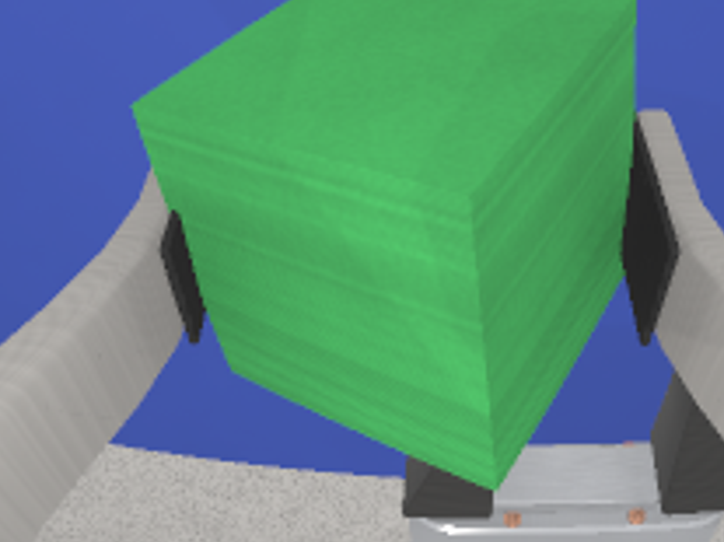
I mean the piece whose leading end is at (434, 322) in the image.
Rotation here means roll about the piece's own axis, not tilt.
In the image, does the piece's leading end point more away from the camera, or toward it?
away
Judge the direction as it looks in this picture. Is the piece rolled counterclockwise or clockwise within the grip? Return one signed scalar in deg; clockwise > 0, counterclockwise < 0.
+31
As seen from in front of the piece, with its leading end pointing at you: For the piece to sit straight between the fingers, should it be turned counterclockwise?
no
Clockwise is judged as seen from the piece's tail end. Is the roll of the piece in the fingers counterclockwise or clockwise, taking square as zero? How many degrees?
clockwise, 31°
